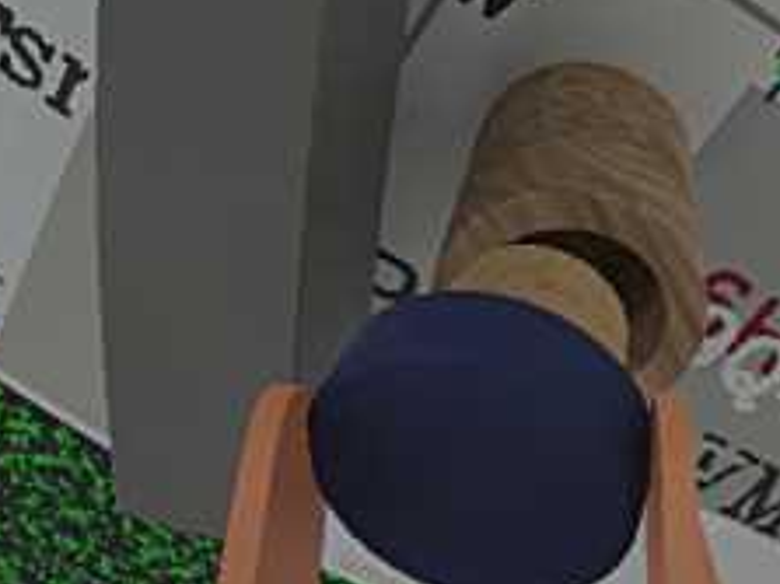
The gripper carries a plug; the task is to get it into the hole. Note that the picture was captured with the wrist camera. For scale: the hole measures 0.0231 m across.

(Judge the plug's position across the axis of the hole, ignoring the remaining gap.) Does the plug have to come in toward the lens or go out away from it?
out

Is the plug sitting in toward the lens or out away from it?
in

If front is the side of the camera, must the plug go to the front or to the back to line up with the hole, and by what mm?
To the back, 3.7 mm.

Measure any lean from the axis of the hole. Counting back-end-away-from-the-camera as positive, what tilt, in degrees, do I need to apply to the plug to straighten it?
-2 degrees

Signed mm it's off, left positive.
3.2 mm

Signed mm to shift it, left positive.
-3.2 mm

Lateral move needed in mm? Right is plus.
3.2 mm

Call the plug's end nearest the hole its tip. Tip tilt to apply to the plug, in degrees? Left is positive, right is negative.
+10°
